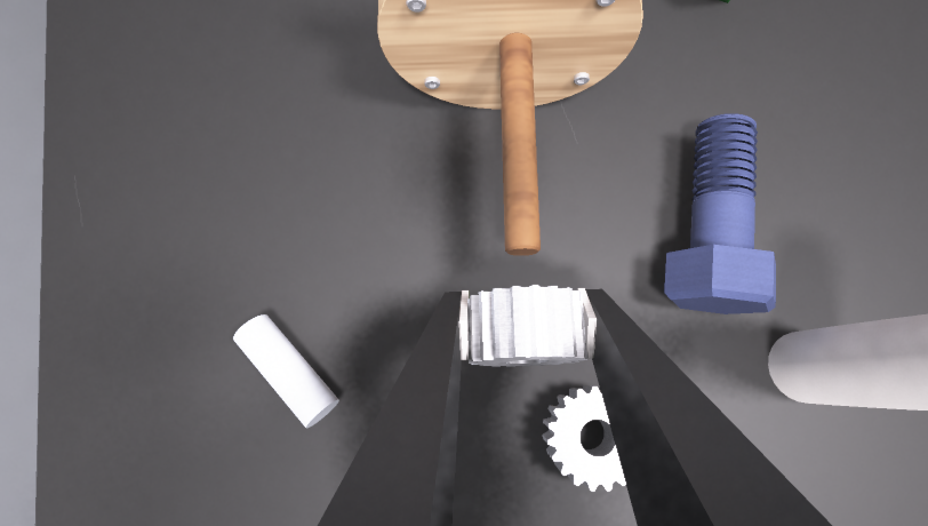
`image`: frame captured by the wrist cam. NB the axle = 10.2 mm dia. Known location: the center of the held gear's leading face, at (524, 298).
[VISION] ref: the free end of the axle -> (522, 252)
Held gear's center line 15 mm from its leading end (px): (527, 353)
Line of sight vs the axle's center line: 76°
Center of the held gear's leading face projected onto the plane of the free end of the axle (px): (522, 248)
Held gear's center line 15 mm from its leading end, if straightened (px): (526, 354)
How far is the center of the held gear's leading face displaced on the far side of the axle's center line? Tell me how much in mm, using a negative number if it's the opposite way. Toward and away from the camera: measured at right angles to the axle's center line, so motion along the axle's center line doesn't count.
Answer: -3.9
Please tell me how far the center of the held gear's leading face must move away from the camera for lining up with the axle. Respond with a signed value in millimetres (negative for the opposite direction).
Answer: 3.9
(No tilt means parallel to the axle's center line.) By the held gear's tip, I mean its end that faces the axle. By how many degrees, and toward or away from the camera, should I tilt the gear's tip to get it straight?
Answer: 3 degrees, toward the camera.
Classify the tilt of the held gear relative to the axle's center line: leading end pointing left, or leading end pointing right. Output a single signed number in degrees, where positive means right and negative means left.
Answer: -1
